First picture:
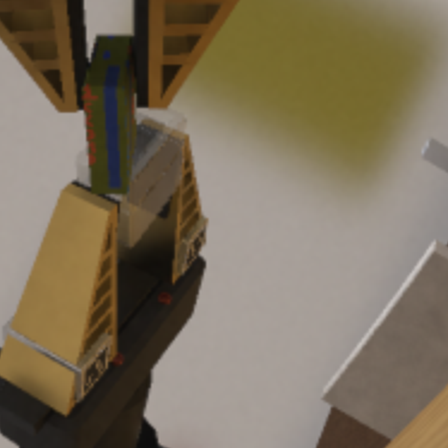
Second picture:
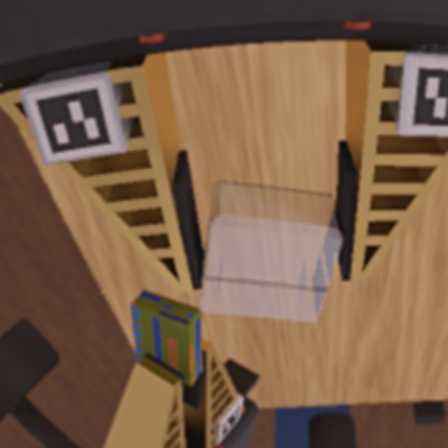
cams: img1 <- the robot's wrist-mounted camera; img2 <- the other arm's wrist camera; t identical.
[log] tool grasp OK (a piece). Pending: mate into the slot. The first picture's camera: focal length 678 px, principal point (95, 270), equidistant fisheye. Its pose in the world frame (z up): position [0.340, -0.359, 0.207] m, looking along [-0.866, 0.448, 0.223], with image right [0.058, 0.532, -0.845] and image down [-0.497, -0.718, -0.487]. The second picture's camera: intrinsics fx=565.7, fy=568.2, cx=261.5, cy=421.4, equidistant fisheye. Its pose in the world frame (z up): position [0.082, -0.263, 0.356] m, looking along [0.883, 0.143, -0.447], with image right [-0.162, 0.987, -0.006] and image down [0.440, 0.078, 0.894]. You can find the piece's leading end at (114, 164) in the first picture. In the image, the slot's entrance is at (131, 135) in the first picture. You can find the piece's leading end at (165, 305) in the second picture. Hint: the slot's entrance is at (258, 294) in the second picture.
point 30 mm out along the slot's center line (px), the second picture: (243, 363)
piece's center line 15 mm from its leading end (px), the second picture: (167, 340)
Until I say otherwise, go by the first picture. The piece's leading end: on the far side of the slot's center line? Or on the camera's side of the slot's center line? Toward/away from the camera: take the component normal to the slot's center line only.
camera's side
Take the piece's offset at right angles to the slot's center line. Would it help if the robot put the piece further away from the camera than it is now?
Yes
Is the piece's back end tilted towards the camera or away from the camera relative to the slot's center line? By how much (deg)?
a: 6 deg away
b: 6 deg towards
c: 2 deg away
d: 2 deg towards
a
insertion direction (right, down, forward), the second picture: [0.16, -0.55, -0.82]
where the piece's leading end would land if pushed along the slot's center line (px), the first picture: (116, 213)
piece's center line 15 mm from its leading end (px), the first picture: (112, 112)
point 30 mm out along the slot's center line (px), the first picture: (130, 49)
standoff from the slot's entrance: 17.9 mm
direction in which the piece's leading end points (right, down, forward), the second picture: [0.08, -0.61, -0.79]
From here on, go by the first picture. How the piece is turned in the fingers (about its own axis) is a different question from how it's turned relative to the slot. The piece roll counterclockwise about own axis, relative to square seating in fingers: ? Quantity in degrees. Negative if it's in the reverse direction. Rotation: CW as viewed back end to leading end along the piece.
-7
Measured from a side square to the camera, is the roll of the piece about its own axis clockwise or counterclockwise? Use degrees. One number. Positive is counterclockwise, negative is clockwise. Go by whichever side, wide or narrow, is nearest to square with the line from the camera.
-8
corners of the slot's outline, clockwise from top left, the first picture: (138, 107), (165, 118), (125, 167), (96, 154)
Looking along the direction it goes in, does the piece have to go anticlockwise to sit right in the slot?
No
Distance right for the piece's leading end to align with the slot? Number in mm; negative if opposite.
4.4
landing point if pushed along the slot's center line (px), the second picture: (168, 260)
